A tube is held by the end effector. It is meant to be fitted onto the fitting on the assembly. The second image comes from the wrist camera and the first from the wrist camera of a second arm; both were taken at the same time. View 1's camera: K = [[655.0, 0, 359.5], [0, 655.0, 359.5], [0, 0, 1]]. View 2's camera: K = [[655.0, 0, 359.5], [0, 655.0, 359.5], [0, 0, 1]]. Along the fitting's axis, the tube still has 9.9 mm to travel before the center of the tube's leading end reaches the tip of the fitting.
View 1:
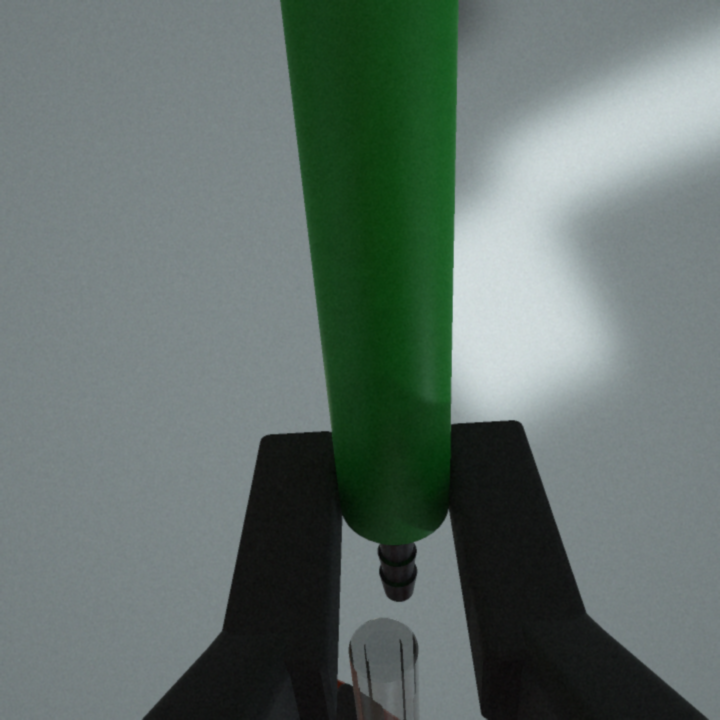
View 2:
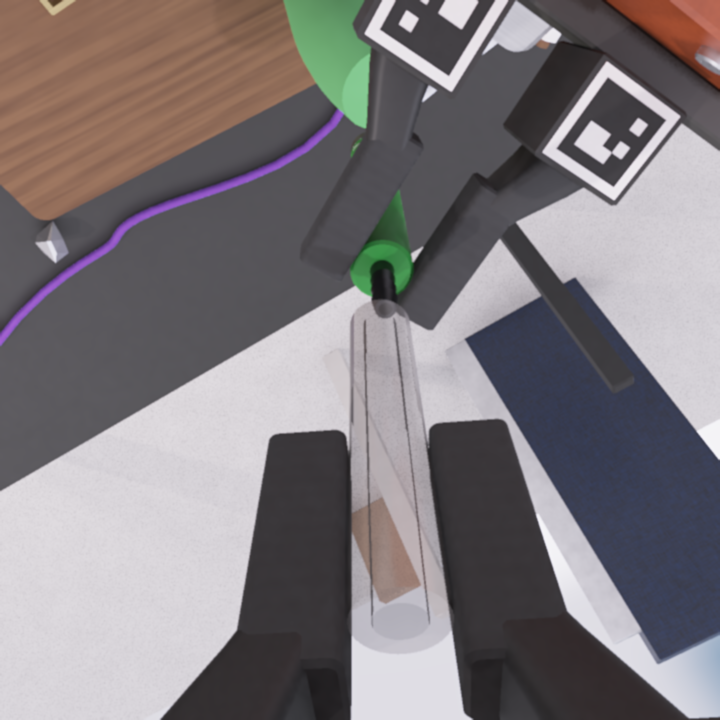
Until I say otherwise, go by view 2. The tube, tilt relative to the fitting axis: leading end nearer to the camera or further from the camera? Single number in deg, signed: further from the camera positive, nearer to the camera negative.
0
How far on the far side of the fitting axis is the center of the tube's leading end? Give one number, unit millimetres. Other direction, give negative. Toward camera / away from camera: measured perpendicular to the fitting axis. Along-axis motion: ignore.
-2.6
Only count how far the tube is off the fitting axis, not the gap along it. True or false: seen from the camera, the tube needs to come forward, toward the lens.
False
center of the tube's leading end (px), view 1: (383, 647)
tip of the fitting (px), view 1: (399, 589)
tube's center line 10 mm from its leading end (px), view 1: (386, 688)
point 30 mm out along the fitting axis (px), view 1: (405, 714)
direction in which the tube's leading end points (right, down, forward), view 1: [-0.07, -0.82, -0.57]
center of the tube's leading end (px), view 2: (379, 325)
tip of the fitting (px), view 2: (385, 309)
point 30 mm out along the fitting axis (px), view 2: (395, 421)
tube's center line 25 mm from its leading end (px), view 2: (387, 429)
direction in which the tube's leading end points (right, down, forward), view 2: [-0.01, -0.54, 0.84]
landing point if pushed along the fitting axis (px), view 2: (377, 295)
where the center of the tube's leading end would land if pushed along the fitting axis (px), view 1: (379, 600)
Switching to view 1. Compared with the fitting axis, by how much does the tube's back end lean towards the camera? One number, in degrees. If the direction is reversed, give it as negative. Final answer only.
0
